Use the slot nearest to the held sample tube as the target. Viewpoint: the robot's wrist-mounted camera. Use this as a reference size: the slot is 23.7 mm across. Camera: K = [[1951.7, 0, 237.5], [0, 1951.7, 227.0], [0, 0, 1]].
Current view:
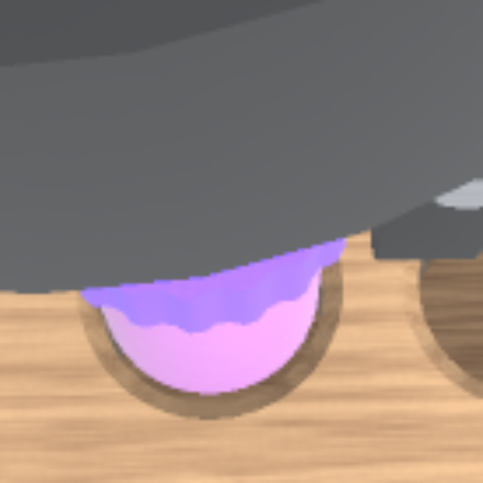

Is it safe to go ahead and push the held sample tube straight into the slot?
Yes. It's lined up and straight, so guide it straight in.
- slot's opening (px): [210, 287]
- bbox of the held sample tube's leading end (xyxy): [113, 194, 306, 383]
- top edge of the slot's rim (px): [210, 178]
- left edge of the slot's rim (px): [97, 288]
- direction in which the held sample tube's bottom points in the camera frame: [0.01, 0.23, 0.97]

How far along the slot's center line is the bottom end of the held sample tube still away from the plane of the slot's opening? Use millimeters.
Unclear from nearly end-on: roughly 0 to 13 mm. A side view would settle it.
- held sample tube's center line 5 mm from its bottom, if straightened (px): [207, 277]
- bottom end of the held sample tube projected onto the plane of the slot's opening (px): [210, 290]
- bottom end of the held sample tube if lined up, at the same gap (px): [209, 285]
